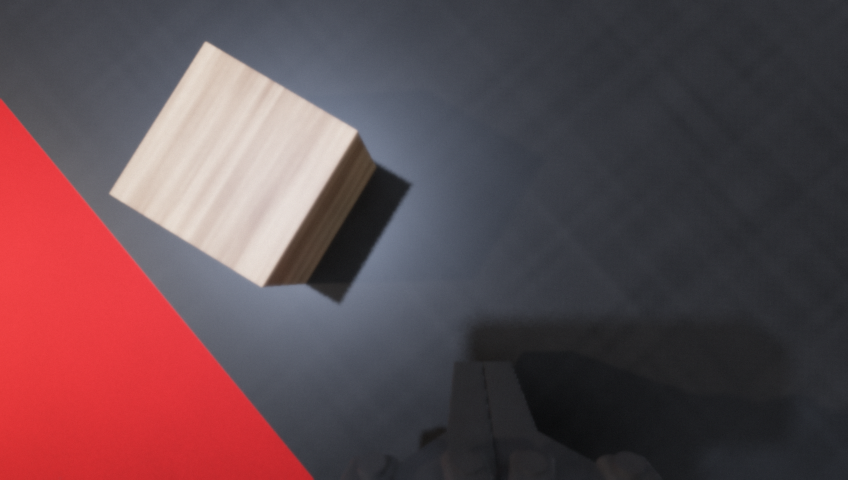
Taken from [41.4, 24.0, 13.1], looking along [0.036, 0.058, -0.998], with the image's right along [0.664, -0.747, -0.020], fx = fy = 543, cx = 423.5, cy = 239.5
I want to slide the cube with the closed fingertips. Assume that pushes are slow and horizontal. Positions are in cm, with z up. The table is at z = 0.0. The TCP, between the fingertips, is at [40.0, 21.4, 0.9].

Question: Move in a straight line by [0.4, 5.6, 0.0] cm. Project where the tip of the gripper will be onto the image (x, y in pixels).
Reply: [306, 219]

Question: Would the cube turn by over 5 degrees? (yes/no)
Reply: no
